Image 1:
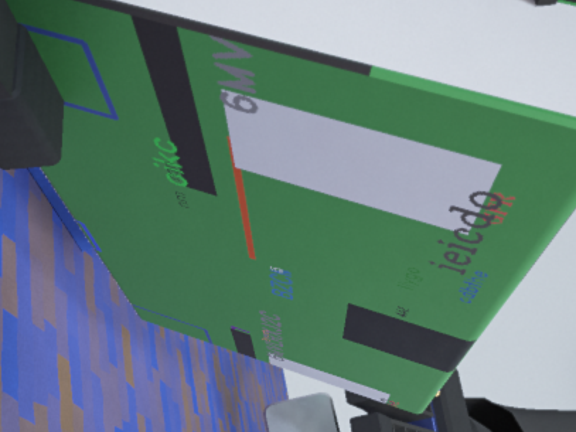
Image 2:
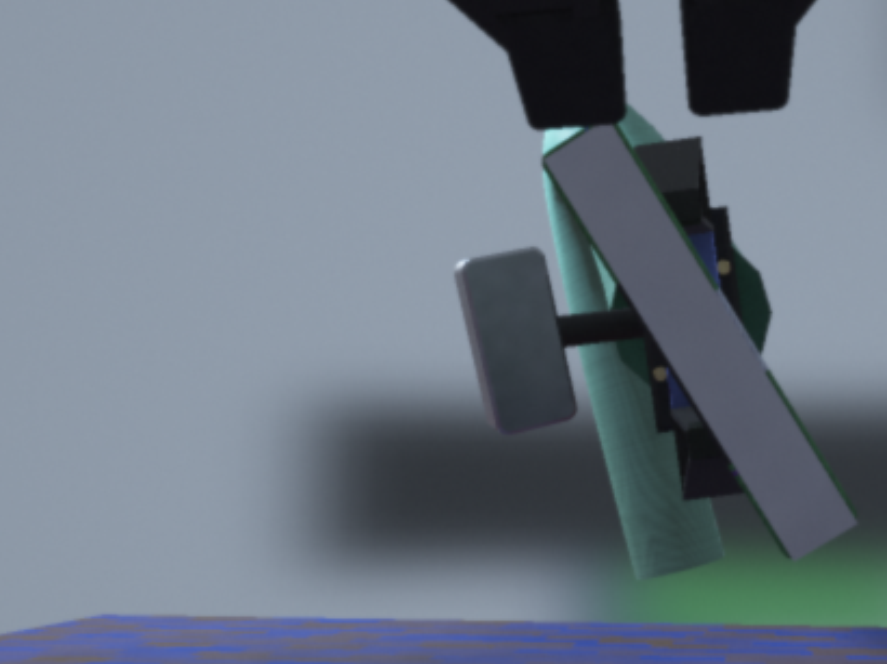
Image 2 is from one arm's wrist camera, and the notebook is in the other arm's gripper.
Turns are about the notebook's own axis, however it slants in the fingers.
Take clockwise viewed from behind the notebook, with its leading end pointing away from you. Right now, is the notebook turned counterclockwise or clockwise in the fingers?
Clockwise
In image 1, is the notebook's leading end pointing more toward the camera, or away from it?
Away
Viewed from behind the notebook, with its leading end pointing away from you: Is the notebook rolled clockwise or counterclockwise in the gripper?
Clockwise
